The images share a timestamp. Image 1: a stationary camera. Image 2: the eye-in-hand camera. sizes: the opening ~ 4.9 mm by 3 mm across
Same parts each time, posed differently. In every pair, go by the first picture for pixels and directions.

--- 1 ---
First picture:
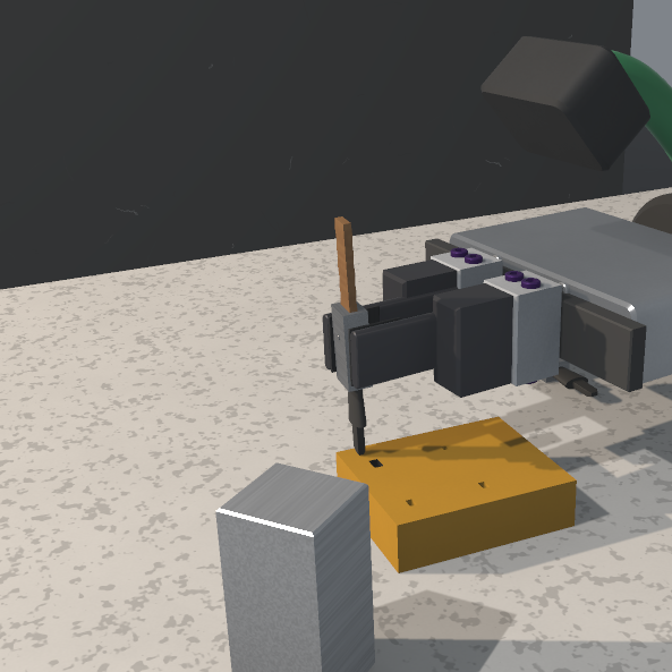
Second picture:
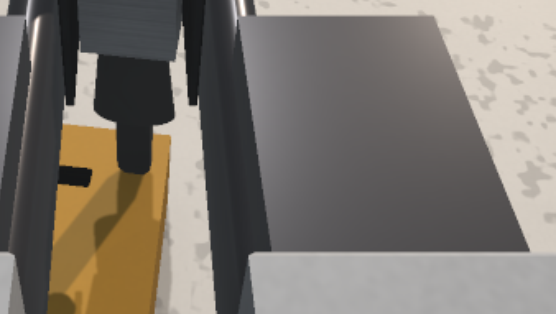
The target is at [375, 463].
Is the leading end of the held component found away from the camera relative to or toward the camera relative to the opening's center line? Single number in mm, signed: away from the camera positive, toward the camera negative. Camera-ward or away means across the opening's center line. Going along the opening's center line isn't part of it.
7
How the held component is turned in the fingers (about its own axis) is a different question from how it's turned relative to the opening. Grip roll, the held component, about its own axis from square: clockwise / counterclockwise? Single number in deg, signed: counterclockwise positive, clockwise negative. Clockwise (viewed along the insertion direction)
-9
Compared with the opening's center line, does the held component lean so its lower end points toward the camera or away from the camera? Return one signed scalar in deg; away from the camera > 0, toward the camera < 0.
2
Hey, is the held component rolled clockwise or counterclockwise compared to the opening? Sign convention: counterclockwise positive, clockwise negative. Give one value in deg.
-2

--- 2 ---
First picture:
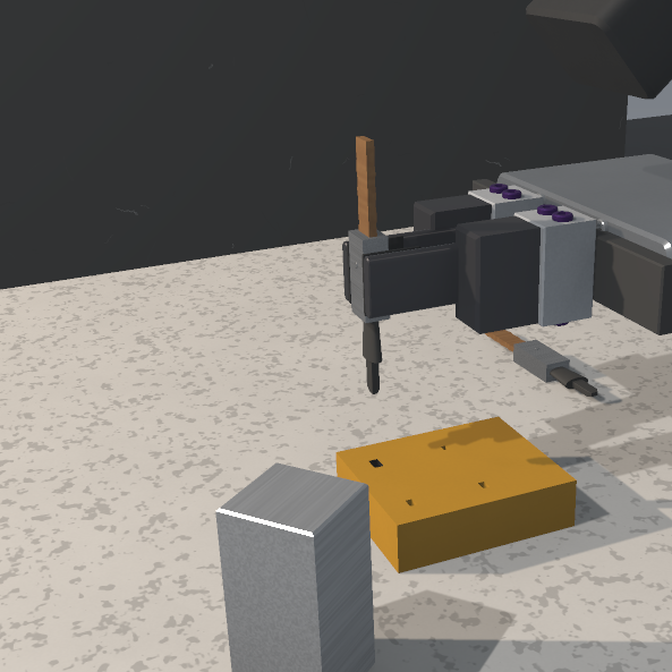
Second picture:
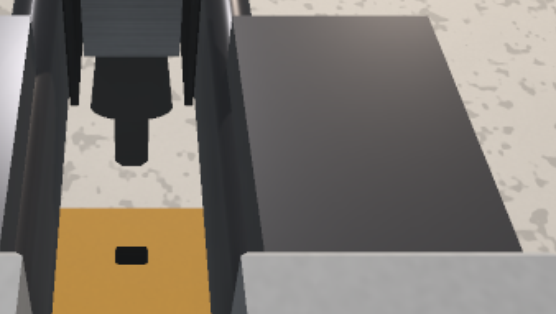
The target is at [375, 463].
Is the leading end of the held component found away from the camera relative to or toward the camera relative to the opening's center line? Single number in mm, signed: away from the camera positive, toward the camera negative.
0
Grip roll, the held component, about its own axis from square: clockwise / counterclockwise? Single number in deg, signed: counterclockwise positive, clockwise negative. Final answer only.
0
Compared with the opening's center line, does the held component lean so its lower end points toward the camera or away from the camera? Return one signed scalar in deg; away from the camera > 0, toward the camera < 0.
0
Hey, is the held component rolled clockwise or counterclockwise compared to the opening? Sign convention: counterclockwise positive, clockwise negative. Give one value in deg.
0
